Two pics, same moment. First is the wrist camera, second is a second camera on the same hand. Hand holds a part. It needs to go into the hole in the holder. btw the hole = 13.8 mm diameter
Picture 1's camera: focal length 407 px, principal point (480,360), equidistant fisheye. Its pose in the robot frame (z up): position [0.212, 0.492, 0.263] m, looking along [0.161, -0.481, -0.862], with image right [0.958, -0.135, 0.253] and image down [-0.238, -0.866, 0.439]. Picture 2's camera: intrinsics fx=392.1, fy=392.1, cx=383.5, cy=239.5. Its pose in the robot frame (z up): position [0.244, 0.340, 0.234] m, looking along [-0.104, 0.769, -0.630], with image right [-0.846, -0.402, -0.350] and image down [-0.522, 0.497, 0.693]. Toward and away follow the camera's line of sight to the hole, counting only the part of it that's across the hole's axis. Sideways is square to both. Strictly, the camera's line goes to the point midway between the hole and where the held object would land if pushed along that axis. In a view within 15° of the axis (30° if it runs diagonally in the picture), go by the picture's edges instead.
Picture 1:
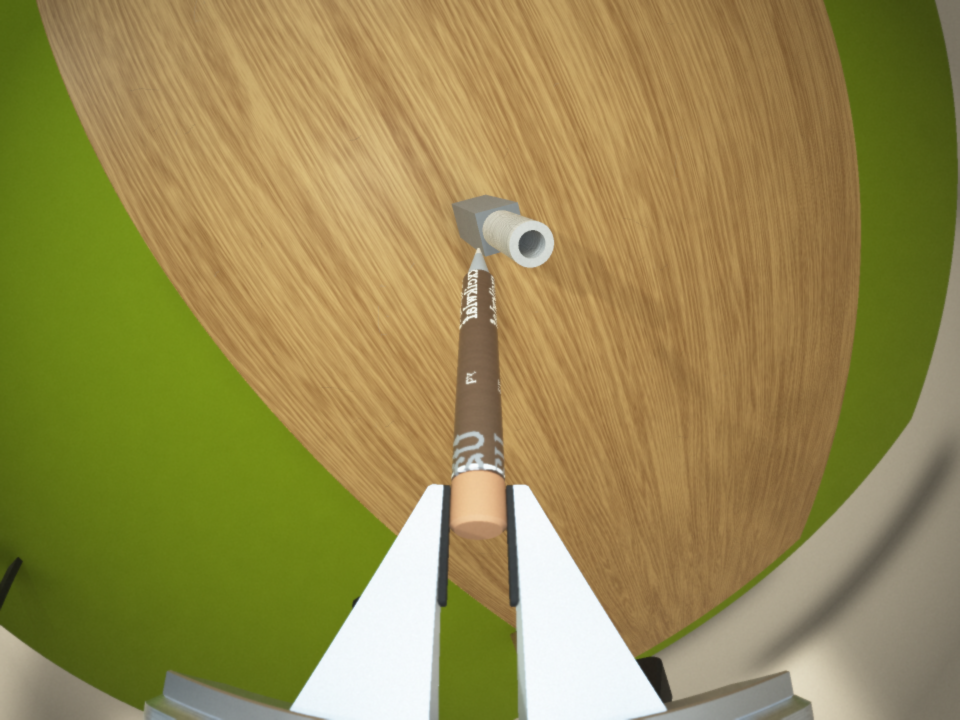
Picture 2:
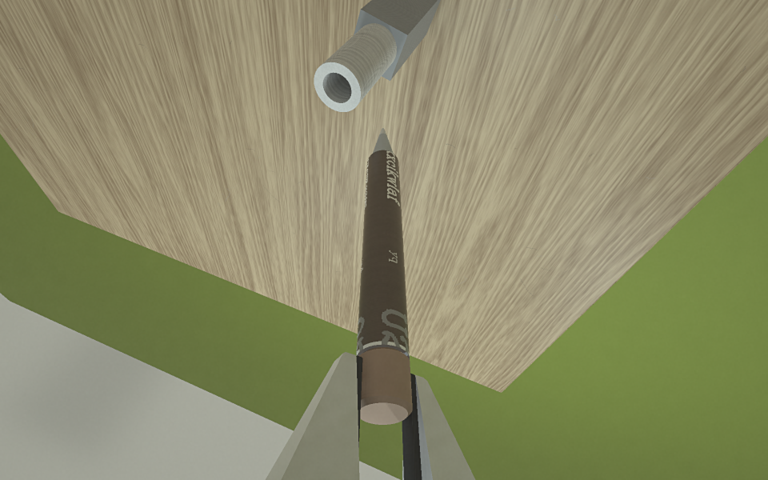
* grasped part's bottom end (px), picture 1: (478,249)
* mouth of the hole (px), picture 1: (532,244)
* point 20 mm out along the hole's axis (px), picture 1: (549,253)
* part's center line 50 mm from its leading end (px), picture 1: (478,315)
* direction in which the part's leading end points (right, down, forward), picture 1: [0.00, -0.68, 0.74]
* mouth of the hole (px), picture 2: (337,88)
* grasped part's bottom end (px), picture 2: (382,129)
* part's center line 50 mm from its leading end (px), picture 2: (382,195)
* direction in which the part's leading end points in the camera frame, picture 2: [0.00, -0.68, 0.74]
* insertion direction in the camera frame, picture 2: [0.35, -0.69, 0.63]
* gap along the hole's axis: 3 mm
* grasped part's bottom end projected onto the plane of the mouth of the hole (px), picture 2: (385,126)
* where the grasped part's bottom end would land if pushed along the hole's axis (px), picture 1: (477,248)
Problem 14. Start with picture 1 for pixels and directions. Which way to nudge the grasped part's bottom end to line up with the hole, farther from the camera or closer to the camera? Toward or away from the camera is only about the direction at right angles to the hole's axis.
farther
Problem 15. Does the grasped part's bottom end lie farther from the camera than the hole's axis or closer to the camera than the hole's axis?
closer
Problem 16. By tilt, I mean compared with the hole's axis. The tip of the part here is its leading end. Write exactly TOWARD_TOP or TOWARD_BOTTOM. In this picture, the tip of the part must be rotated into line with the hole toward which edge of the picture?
TOWARD_BOTTOM
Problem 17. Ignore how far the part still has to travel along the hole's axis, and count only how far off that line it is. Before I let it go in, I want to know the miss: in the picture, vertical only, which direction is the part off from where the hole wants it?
Down
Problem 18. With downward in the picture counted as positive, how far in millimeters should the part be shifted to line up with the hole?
-14 mm
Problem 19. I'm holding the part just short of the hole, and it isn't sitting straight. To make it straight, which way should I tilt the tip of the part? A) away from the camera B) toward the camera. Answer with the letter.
B
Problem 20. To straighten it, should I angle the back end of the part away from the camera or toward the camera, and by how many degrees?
Away from the camera, 4 degrees
